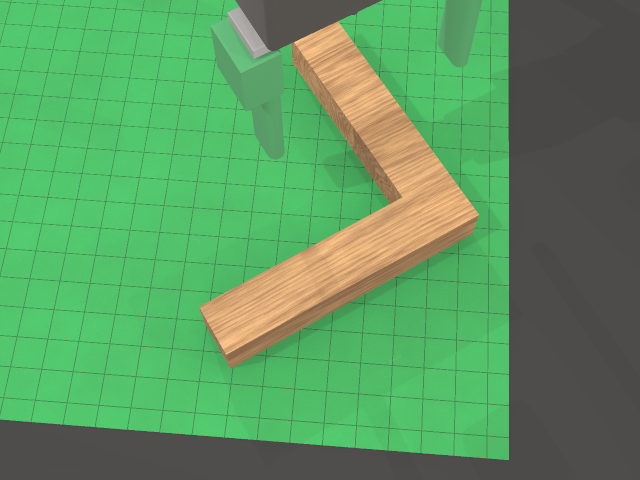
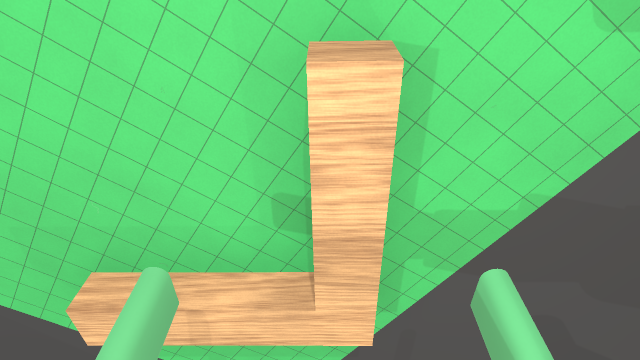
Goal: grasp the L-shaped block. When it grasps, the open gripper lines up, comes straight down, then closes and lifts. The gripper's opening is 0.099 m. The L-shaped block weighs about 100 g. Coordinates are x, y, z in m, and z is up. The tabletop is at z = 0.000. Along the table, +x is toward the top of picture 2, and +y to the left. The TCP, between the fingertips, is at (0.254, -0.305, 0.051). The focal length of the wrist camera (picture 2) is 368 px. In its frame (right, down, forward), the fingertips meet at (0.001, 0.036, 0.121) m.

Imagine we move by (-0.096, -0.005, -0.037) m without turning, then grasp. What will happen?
The fingers miss it, and close on air.
